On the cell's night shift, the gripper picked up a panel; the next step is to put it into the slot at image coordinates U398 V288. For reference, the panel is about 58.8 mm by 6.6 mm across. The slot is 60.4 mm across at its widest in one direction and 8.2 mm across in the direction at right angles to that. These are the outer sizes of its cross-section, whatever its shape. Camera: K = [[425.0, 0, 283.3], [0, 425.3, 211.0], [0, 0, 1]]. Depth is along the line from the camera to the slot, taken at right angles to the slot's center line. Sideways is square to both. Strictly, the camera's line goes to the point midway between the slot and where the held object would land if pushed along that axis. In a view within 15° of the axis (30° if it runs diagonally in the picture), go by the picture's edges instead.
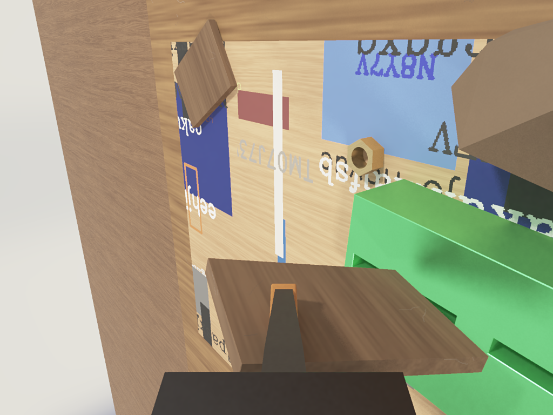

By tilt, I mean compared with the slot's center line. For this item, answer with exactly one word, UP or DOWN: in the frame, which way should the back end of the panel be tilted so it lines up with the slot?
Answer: DOWN
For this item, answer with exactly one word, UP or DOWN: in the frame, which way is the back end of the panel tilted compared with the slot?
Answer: UP
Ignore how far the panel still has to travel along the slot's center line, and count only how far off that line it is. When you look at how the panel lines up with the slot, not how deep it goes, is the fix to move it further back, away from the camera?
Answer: Yes
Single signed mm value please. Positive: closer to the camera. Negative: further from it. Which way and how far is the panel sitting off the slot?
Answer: 27.1
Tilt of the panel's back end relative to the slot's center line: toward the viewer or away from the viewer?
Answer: Away
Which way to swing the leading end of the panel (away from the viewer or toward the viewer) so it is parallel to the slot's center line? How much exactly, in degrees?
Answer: 2° away
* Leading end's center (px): [432, 313]
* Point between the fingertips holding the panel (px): [283, 308]
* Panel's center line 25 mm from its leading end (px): [379, 312]
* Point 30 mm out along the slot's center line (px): [355, 311]
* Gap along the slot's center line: 18.7 mm
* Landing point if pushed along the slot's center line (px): [458, 297]
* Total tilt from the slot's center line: 24°
